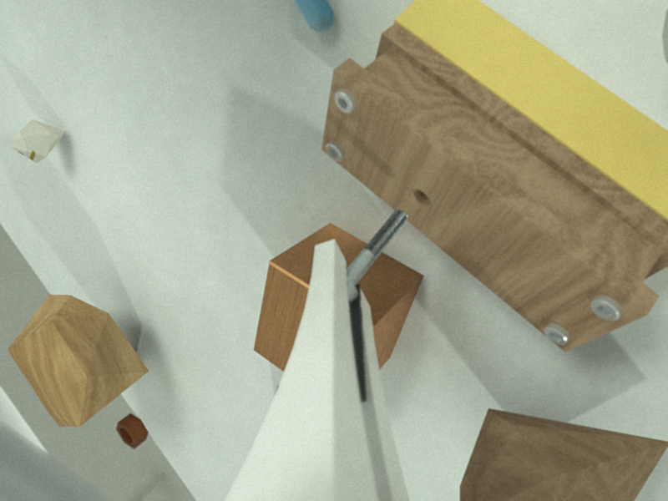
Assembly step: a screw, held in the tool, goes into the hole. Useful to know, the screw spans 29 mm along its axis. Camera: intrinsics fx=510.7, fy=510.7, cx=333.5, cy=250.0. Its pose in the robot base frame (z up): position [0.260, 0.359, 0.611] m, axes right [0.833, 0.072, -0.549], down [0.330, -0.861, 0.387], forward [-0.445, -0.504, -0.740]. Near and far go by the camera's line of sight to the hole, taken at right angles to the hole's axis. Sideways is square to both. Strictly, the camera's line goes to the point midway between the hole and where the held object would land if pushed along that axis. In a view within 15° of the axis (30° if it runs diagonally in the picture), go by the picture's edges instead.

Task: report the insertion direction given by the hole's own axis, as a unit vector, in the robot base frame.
[0.18, 0.41, -0.90]
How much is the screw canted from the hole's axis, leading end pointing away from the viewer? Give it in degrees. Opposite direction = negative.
+5
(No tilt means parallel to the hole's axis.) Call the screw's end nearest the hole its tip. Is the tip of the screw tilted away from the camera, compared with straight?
Yes
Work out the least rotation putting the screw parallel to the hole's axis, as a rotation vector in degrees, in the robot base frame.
[2, -7, -3]
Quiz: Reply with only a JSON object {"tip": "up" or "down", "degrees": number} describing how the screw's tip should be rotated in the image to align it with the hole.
{"tip": "down", "degrees": 5}
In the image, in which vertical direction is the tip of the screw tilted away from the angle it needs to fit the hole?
Up
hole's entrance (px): [420, 199]
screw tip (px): [401, 214]
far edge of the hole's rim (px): [416, 203]
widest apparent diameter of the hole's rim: 21 px
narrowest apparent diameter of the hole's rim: 11 px
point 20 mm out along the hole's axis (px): [369, 249]
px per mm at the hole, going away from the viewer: 2.2
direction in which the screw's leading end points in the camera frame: [0.58, -0.67, 0.47]
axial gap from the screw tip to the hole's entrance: 7.0 mm
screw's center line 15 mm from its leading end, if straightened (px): [362, 253]
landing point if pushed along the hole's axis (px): [418, 197]
